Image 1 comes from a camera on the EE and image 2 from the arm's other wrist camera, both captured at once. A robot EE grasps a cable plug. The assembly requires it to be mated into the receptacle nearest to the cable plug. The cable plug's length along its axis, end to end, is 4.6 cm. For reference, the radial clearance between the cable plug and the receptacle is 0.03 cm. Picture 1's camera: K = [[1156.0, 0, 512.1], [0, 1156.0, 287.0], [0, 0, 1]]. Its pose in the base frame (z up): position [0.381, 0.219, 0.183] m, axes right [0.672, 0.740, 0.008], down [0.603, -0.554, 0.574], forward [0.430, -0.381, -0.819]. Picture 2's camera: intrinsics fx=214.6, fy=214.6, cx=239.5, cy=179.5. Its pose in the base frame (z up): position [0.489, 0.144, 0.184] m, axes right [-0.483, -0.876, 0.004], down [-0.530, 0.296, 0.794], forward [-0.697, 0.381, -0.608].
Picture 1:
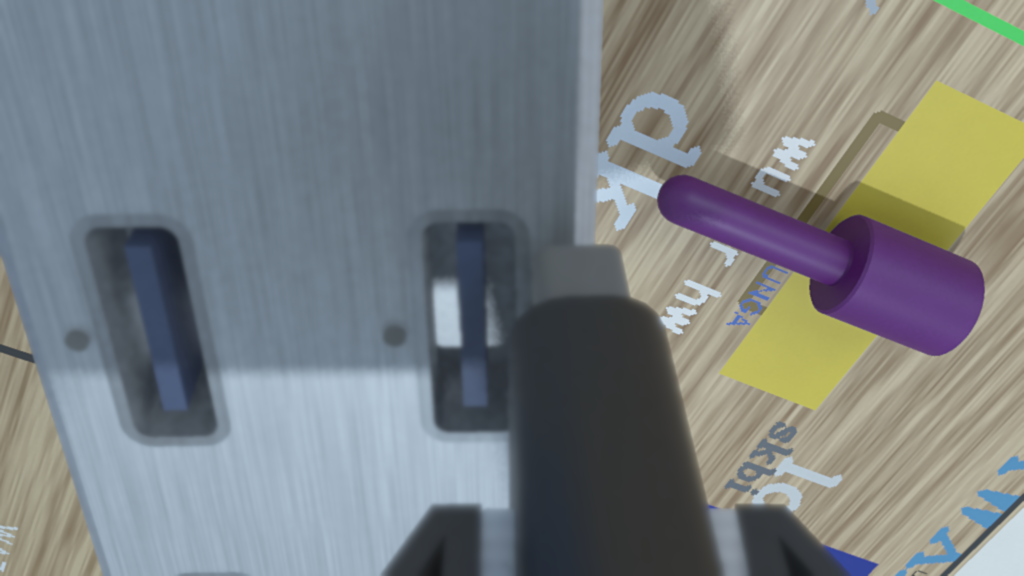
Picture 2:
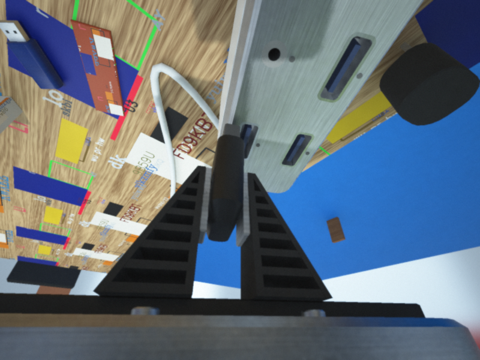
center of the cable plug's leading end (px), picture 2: (228, 142)
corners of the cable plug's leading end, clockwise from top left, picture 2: (225, 122), (240, 125), (231, 158), (217, 156)
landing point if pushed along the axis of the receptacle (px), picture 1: (572, 337)
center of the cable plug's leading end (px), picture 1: (573, 353)
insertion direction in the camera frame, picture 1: [-0.01, -0.57, 0.82]
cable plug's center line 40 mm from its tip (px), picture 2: (222, 216)

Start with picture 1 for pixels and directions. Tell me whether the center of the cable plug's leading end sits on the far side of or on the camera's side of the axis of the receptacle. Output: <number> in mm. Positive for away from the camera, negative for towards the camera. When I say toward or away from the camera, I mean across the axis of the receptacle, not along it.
0.7

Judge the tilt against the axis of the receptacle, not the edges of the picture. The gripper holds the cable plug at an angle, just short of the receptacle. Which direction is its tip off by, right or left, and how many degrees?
Left, 2 degrees

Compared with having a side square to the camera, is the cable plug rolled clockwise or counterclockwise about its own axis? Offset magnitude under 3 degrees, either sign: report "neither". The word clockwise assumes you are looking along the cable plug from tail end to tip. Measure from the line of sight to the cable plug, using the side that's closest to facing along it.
clockwise
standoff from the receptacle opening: 2.1 mm
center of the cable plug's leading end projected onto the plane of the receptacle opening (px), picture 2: (228, 139)
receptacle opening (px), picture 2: (245, 142)
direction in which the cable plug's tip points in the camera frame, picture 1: [-0.04, -0.57, 0.82]
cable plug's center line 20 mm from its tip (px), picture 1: (596, 530)
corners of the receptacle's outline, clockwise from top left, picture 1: (419, 222), (515, 220), (517, 431), (434, 432)
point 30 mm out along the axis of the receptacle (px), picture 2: (246, 192)
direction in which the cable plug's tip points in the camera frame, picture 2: [0.02, -0.79, 0.61]
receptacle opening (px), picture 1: (472, 333)

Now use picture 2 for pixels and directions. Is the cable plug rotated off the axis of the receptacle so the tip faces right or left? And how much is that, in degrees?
right, 2 degrees
